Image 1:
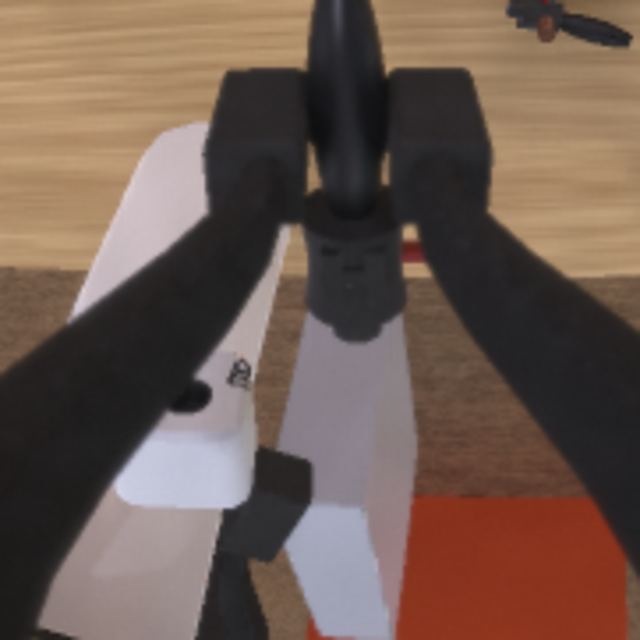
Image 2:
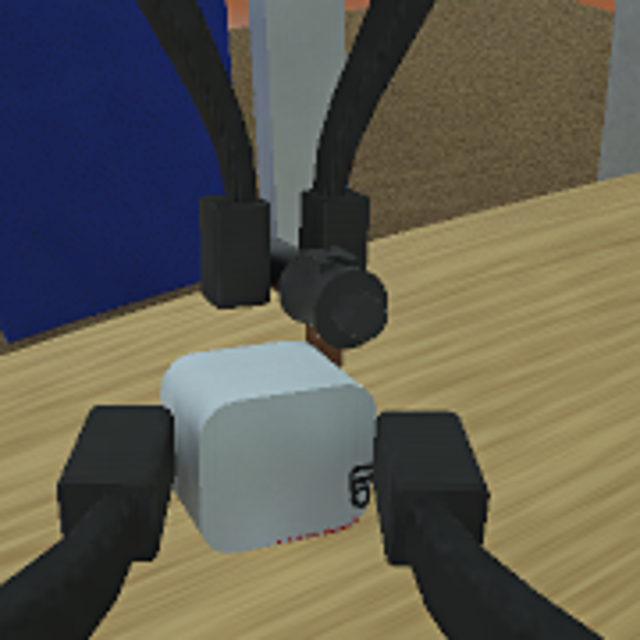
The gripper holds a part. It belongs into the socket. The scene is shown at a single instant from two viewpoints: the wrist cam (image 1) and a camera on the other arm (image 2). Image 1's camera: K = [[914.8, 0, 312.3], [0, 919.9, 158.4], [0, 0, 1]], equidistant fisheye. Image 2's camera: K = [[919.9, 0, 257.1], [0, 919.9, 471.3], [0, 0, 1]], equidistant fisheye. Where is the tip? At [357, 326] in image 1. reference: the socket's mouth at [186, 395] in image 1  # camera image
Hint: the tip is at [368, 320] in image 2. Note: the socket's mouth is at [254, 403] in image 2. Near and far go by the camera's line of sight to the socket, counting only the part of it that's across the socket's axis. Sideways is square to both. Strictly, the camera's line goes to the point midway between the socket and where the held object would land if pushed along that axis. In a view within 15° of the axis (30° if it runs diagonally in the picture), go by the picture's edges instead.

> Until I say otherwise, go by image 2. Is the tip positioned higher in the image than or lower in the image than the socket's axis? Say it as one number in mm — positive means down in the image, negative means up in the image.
-19
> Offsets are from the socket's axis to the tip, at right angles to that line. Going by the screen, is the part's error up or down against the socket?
The error is up on the screen.
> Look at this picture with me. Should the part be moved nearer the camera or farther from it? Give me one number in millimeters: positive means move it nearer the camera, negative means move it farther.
+16 mm
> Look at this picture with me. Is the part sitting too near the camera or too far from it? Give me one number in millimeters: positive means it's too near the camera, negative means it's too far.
-16 mm
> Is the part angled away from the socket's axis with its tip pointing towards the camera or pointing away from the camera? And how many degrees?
Away, 2°
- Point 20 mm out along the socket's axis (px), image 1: [170, 287]
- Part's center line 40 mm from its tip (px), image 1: [344, 39]
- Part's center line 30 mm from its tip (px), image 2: [284, 268]
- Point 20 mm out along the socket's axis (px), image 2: [204, 350]
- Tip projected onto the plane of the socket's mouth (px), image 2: [423, 357]
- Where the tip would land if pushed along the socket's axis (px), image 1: [356, 413]
